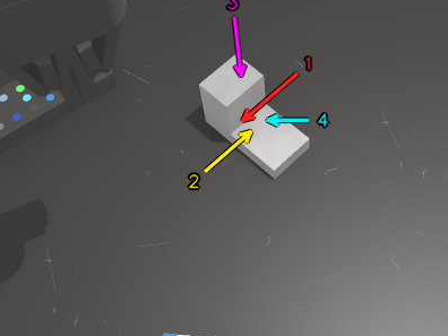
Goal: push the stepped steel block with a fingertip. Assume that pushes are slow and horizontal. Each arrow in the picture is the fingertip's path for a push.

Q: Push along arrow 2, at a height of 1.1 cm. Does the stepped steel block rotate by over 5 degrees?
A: Yes.
